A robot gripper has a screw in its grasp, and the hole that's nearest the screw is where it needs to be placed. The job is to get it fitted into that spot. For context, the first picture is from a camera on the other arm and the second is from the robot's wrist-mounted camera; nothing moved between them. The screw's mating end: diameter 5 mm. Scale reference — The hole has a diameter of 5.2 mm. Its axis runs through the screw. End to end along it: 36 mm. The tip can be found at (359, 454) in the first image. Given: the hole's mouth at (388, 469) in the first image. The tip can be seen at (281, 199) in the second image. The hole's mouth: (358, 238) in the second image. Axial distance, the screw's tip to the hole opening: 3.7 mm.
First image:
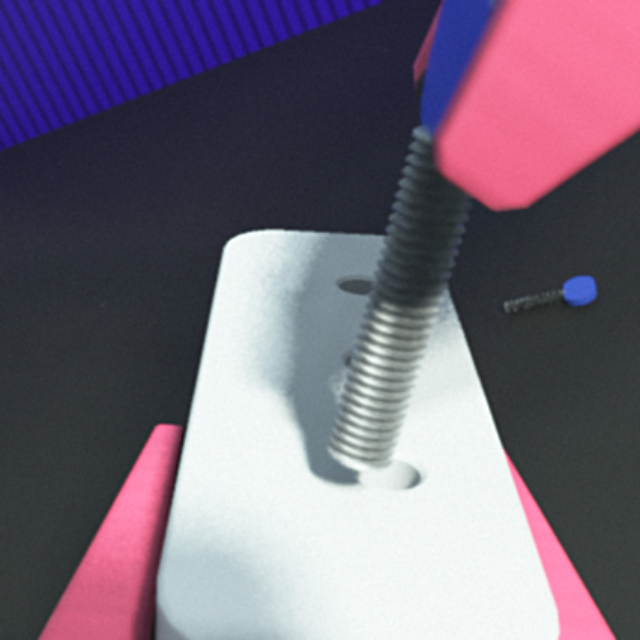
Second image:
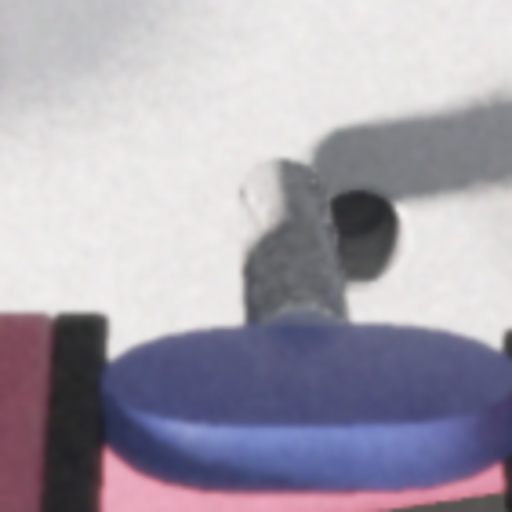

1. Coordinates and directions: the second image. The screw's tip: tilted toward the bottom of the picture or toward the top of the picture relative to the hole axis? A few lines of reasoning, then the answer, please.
Tip at (281, 199)
30 mm back along its center line: (309, 410)
If it were straight, that would be at (287, 302)
The difference has a component of 109.7 px toward the bottom of the picture
At about 23.7 px/mm, that's 109.7 / 23.7 = 4.6 mm
Its back end leans asin(4.6 / 30) = 9° that way, so its tip points toward the top of the picture
Final answer: Up
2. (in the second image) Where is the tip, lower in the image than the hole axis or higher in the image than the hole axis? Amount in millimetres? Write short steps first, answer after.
Tip at (281, 199), hole at (358, 238)
Gap along the axis ≈ 3.7 mm
Pushed straight in, it lands at (281, 190)
Its miss has a component of 46.5 px toward the top of the picture
Scale that way ≈ 18.09 px/mm
Offset = 46.5 / 18.09 = 2.6 mm
Final answer: Higher, 2.6 mm
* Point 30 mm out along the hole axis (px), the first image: (436, 79)
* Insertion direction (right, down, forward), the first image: [-0.02, 0.89, 0.45]
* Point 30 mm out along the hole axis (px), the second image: (385, 348)
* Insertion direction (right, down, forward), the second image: [0.14, -0.10, 0.98]
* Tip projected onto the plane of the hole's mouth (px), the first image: (355, 496)
